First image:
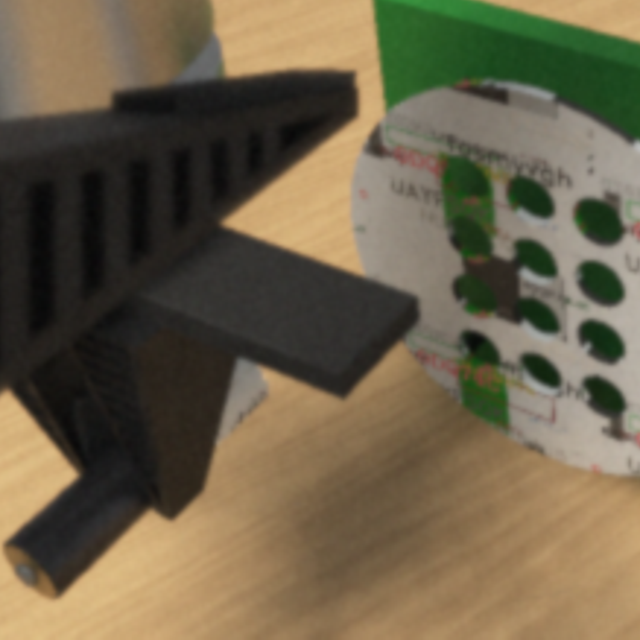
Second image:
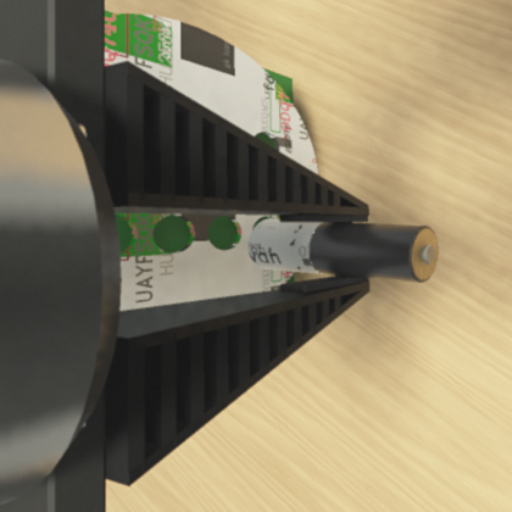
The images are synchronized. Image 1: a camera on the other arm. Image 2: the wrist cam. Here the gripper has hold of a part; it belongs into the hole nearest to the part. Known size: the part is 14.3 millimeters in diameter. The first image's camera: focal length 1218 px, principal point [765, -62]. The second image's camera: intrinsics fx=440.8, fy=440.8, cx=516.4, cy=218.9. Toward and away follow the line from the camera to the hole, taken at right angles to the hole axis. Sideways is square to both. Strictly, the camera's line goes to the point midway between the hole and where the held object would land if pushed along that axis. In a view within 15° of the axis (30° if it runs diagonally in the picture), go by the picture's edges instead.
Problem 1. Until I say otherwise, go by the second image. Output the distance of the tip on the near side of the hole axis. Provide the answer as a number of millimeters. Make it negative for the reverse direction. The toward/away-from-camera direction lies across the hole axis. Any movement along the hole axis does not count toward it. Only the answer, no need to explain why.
-0.3
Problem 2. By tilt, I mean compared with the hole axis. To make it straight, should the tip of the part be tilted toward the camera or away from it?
The tip should be tilted 4° away from the camera.
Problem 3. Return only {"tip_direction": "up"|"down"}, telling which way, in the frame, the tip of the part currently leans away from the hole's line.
{"tip_direction": "up"}
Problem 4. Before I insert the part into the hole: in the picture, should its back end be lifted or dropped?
Lifted
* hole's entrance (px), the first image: [464, 179]
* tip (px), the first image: [244, 372]
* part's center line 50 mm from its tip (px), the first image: [29, 572]
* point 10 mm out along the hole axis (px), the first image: [441, 201]
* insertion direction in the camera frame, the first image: [0.39, -0.39, 0.84]
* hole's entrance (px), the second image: [111, 235]
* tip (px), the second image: [269, 243]
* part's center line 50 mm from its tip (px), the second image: [425, 254]
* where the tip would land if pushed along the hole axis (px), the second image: [112, 243]
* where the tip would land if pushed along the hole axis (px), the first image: [455, 177]
